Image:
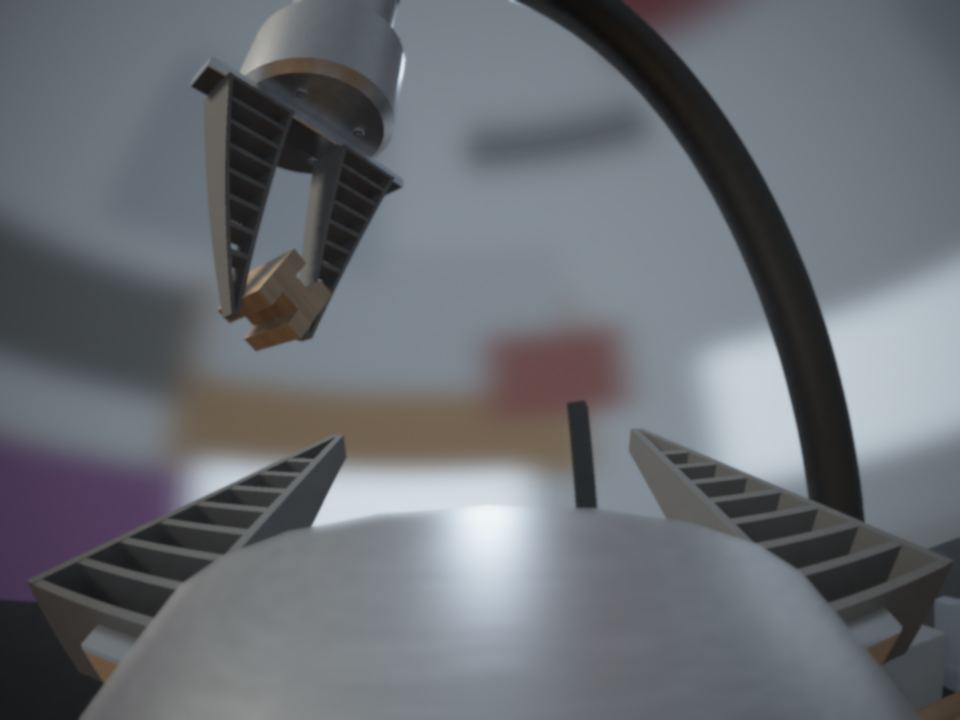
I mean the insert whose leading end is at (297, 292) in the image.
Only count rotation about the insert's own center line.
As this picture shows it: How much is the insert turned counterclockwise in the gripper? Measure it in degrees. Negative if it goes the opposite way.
-30
